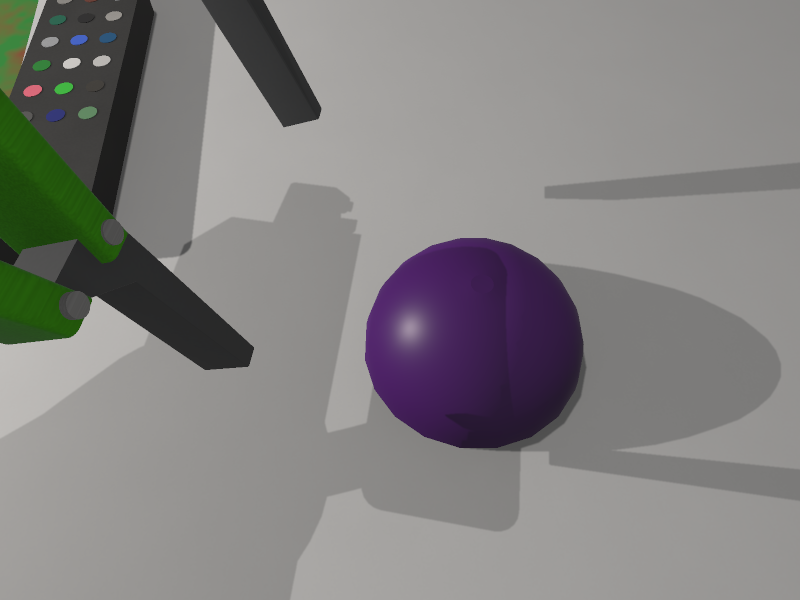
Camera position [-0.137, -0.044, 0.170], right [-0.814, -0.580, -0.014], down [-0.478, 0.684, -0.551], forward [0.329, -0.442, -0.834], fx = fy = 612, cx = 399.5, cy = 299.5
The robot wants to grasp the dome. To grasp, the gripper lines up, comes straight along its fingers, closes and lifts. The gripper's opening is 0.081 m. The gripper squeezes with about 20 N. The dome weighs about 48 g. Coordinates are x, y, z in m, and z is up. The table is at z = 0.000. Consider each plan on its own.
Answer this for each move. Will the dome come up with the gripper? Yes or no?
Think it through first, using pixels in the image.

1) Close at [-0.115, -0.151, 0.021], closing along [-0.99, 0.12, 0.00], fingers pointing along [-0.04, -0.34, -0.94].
Open fingertips: [450, 223] and [685, 378]
Their height above the table: 0.021 m
Way in: clear.
The fingers overlap it by 0.014 m from their tips.
They meet a corner or a slope.
That's too steep for friction to hold.
Answer: No

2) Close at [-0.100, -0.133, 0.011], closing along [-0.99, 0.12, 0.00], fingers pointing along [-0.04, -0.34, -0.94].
Open fingertips: [380, 257] and [593, 412]
Their height above the table: 0.011 m
Way in: clear.
The fingers overlap it by 0.024 m from their tips.
Width at the pads: 0.063 m
Once gripped, the pads press on it about 20° from head-on.
Weight: about 48 g
Center of mass: [475, 324]
The pads can hold that.
Answer: Yes
